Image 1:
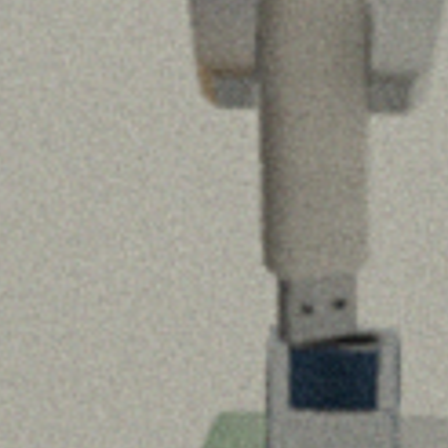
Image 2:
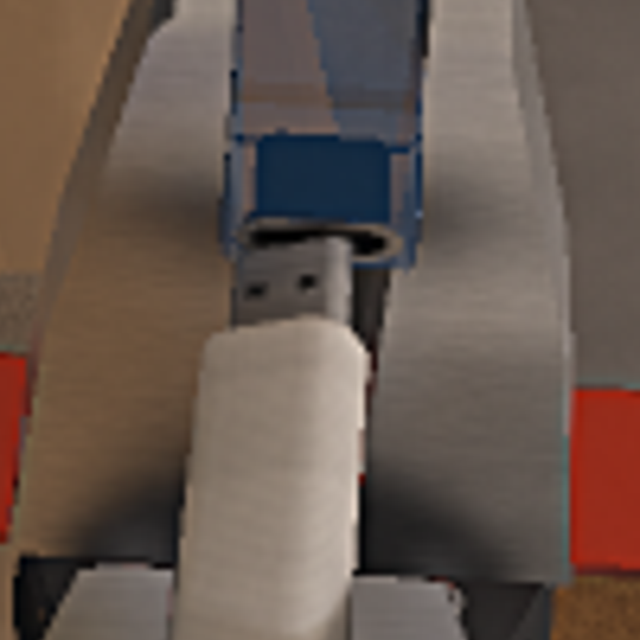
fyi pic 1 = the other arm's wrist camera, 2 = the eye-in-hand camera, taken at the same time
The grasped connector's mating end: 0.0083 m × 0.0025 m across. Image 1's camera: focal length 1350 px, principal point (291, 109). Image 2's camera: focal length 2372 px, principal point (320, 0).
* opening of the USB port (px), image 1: (334, 338)
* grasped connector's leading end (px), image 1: (318, 336)
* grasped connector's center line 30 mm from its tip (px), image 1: (313, 27)
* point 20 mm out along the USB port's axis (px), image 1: (337, 139)
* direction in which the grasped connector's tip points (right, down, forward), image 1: [0.02, 0.98, 0.18]
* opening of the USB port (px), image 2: (319, 239)
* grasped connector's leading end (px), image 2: (294, 251)
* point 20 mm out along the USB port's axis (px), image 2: (304, 531)
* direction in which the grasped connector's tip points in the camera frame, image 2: [0.07, -0.80, 0.60]
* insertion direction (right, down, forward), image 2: [0.04, -0.82, 0.57]
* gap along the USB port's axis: 1 mm
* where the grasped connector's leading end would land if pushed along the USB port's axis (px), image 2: (294, 244)
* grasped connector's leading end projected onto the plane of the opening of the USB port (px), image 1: (317, 341)
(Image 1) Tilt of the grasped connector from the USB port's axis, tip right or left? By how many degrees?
right, 2°
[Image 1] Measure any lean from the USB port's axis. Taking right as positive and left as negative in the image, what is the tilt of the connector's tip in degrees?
2°
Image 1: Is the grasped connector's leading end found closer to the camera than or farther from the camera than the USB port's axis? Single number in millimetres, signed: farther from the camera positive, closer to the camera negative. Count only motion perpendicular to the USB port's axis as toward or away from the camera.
-1
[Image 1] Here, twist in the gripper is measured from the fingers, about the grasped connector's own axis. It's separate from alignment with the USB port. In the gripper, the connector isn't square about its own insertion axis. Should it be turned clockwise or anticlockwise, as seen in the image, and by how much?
clockwise, 27°
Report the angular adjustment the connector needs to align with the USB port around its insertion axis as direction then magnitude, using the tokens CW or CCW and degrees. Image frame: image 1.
CW 27
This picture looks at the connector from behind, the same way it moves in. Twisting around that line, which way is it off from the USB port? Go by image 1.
Counterclockwise.
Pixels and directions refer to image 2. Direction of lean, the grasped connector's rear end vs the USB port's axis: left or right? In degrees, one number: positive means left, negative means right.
+2
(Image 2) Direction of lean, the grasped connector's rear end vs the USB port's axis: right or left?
left
